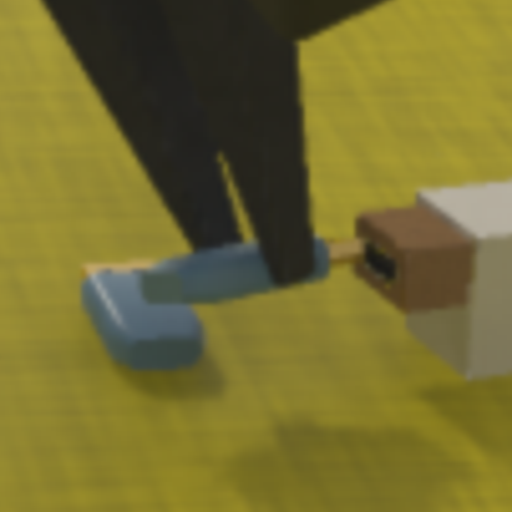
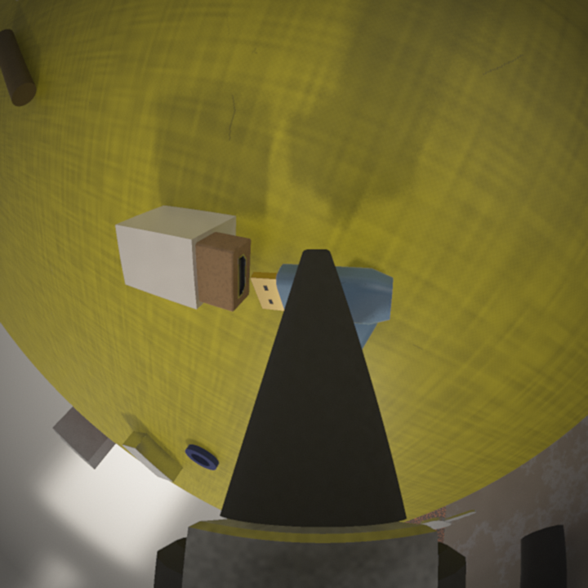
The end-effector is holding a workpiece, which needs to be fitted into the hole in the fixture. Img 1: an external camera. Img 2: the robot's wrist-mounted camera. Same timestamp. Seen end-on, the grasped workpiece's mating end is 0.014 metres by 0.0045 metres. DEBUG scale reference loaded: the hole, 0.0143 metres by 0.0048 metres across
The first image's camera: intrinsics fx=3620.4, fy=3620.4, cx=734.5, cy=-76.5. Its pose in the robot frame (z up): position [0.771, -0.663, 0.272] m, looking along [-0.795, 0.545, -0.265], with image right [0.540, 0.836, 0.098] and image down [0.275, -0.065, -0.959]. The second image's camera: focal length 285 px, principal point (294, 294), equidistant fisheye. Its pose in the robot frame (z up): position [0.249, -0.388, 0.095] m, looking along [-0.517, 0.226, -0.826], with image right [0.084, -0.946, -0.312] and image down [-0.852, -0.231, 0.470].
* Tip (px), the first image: (341, 249)
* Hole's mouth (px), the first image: (379, 262)
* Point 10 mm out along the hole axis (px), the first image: (331, 268)
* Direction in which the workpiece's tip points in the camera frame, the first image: [0.72, -0.11, 0.68]
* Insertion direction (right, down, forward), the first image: [0.85, -0.06, 0.53]
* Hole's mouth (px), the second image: (242, 275)
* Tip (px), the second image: (258, 288)
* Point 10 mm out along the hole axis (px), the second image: (269, 282)
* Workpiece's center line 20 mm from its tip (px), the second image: (319, 293)
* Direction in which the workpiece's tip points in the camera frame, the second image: [-0.94, -0.08, 0.32]
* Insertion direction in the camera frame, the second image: [-0.94, -0.25, 0.22]
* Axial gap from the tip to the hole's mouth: 7.4 mm
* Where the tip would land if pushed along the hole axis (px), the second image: (237, 283)
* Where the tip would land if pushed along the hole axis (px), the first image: (376, 245)
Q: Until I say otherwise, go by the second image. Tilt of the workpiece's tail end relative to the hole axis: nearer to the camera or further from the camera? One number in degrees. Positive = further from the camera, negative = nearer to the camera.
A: -7
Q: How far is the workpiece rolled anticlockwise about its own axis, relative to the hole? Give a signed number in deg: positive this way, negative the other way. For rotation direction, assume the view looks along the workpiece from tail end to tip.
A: 19
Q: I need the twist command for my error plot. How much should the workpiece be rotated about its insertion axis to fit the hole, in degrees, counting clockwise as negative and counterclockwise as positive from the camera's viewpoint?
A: -19°
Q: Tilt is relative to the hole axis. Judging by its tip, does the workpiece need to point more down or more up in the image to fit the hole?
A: up
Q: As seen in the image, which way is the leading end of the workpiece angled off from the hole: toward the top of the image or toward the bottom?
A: bottom
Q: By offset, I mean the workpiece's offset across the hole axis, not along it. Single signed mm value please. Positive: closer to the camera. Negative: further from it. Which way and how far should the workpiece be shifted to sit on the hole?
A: -1.7
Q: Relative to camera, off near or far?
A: Near
